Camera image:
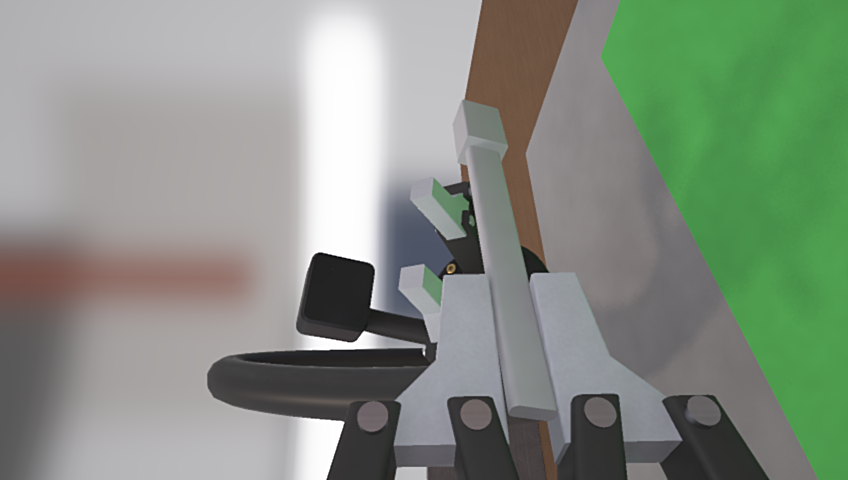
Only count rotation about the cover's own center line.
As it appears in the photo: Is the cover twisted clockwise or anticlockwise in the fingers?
Clockwise
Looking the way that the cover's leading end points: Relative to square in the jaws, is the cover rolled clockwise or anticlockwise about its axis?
Clockwise
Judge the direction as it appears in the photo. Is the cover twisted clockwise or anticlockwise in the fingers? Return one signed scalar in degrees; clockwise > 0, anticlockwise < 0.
17
